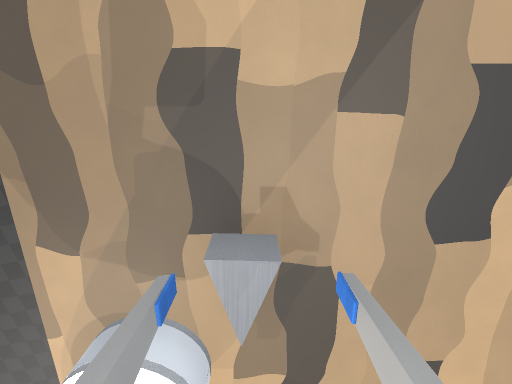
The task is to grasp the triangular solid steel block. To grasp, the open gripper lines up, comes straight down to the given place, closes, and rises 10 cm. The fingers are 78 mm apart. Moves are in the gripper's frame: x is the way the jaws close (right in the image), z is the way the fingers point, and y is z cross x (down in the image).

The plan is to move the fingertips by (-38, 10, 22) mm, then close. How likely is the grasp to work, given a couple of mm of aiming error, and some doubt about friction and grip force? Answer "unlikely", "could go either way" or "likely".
unlikely

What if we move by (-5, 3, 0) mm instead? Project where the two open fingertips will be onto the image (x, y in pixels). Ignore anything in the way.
(166, 288) and (325, 286)
